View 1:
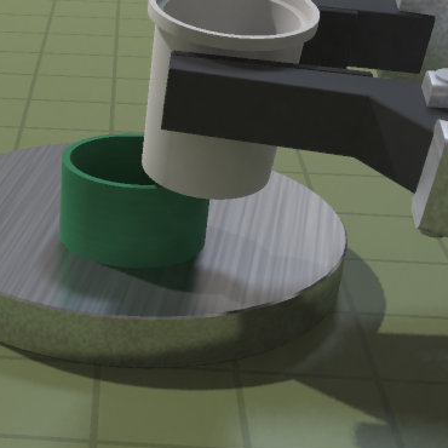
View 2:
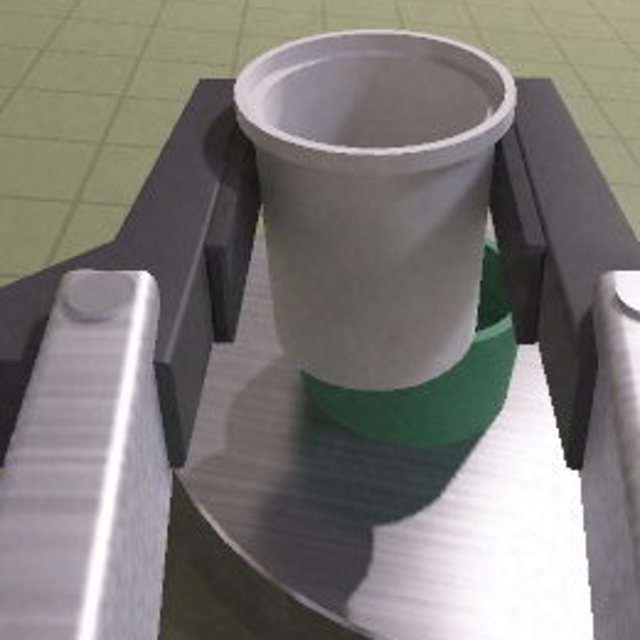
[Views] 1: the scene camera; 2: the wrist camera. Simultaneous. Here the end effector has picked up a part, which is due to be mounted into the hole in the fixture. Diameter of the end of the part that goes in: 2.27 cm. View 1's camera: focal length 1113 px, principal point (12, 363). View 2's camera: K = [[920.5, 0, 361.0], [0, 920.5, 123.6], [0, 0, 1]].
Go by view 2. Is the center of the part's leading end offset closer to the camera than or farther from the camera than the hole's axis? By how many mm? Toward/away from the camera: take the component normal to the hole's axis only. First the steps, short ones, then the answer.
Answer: View 2: bottom at (374, 317), hole at (420, 272)
View 1: bottom at (205, 167), hole at (137, 159)
Let g be the gap along the axis, d the offset away from view 2's camera, and s the offset to the right in view 2
s ≈ -4.4 mm
In view 2 it looks -5.9 mm out along the axis: 0.83 g + 0.56 d + 0.01 s = -5.9
In view 1 it looks 12.1 mm across the axis (right is positive): -0.99 d + 0.16 s = 12.1
Solving: g = 1.7 mm, d = -12.9 mm
Answer: closer, 12.9 mm
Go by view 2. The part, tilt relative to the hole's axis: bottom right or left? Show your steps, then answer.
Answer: Bottom at (374, 317)
20 mm back along its center line: (374, 166)
If it were straight, that would be at (398, 162)
The difference has a component of 22.3 px left
At about 9.68 px/mm, that's 22.3 / 9.68 = 2.3 mm
Its upper end leans asin(2.3 / 20) = 7° that way, so its bottom points right
Answer: right
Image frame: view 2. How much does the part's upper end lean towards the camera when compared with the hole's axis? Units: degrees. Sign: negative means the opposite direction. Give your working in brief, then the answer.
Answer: Bottom at (374, 317)
20 mm back along its center line: (374, 166)
If it were straight, that would be at (398, 162)
The difference has a component of 6.2 px closer to the camera
At about 4.5 px/mm, that's 6.2 / 4.5 = 1.4 mm
Its upper end leans asin(1.4 / 20) = 4° that way, so its bottom points farther from the camera
Answer: 4
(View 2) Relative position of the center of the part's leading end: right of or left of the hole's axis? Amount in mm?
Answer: left, 4.4 mm
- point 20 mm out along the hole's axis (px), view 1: (145, 50)
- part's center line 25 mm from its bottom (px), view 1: (229, 31)
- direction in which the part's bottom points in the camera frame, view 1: [-0.05, 0.78, 0.62]
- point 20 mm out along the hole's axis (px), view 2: (444, 131)
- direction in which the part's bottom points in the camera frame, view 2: [0.01, 0.88, 0.48]
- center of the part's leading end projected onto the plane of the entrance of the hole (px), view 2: (373, 329)
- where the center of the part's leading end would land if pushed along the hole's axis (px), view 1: (204, 175)
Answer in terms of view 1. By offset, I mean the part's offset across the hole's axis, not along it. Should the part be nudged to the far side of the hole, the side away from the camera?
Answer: Yes
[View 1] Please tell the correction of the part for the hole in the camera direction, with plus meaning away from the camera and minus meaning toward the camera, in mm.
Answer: +6.0 mm
